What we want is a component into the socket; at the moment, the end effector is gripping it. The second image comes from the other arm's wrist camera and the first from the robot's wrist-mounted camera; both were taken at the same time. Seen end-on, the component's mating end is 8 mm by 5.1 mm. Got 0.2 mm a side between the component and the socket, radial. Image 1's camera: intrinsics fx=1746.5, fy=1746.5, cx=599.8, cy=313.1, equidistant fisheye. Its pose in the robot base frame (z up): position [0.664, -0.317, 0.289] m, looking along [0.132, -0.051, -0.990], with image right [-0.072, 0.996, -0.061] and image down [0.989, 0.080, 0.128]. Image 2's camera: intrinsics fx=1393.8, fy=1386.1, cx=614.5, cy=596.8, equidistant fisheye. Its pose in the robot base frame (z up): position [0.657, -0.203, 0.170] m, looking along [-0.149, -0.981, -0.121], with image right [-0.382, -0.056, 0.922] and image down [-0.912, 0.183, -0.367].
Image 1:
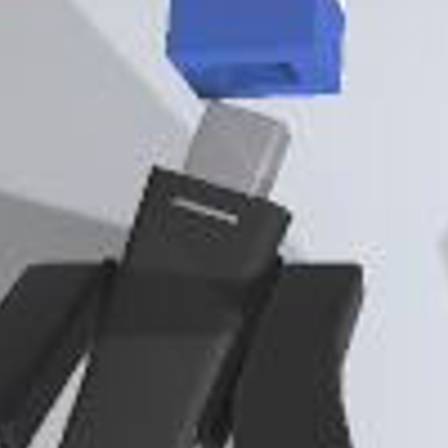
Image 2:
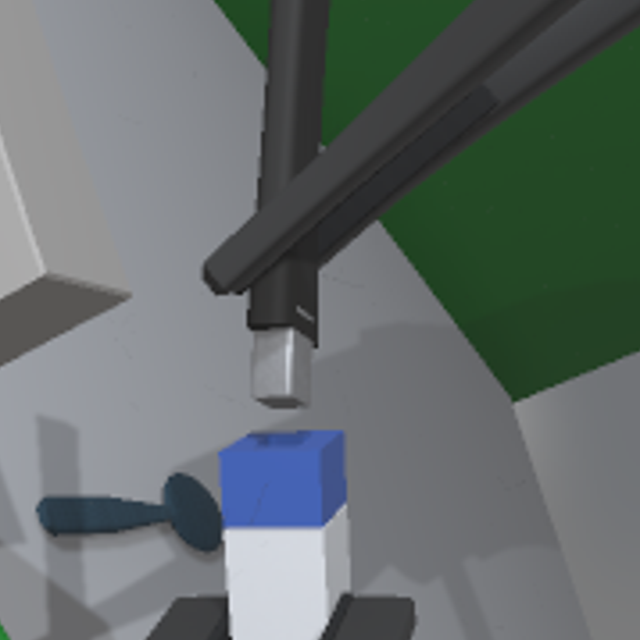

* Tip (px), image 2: (281,402)
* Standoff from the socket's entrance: 4.6 mm
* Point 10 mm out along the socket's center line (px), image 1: (247,170)
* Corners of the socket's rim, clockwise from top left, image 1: (204,65), (288,61), (302,83), (220,87)
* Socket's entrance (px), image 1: (254,74)
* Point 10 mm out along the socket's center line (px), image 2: (279,356)
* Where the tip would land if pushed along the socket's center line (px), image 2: (283,440)
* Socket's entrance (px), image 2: (283,440)
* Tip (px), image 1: (250,117)
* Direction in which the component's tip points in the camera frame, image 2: [0.01, 1.00, -0.04]

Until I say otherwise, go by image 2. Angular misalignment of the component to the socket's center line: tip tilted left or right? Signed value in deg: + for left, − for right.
4

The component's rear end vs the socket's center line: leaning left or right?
Right
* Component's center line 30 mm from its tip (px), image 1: (140,406)
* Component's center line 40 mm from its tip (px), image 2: (295,88)
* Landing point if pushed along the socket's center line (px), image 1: (254,74)

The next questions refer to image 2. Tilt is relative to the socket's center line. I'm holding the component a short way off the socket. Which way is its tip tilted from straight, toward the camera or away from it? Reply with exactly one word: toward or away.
toward

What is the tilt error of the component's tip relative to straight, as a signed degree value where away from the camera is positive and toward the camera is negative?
-18°
